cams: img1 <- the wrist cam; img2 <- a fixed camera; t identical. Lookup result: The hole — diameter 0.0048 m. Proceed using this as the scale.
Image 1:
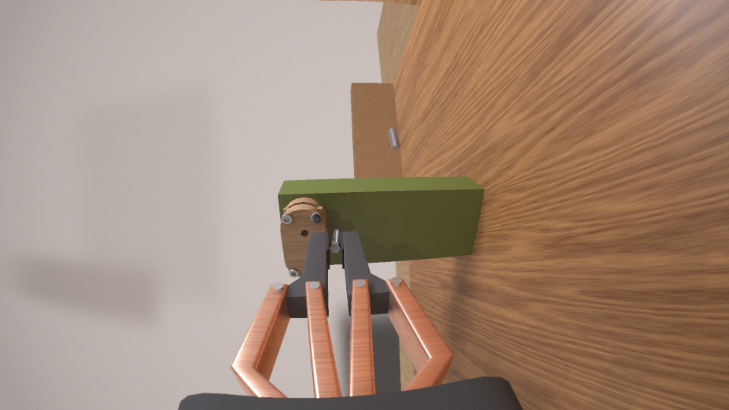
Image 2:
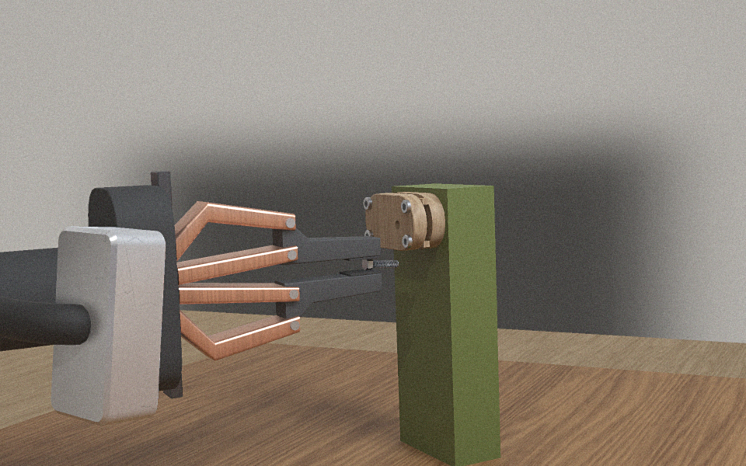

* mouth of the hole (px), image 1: [304, 233]
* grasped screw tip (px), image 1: [336, 232]
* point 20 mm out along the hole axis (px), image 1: [302, 251]
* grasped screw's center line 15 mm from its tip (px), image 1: [335, 245]
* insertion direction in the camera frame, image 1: [-0.11, -0.40, 0.91]
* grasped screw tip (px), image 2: [396, 263]
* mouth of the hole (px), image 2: [397, 224]
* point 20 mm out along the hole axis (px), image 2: [362, 227]
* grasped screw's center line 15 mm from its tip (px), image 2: [370, 263]
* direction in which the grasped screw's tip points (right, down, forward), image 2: [0.88, 0.01, 0.48]
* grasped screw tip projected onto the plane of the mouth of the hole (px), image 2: [399, 263]
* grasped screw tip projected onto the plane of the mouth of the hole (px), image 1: [336, 230]
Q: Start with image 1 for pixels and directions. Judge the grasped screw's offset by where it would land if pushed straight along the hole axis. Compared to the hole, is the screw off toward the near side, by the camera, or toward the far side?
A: Toward the near side, 3.0 mm.
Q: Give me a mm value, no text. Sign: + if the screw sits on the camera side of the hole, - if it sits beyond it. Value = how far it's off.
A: 3.0
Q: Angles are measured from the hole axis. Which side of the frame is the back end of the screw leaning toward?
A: Left
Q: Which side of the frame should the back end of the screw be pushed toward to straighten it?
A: Right
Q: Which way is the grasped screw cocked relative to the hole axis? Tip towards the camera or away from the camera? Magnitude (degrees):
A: towards, 1°
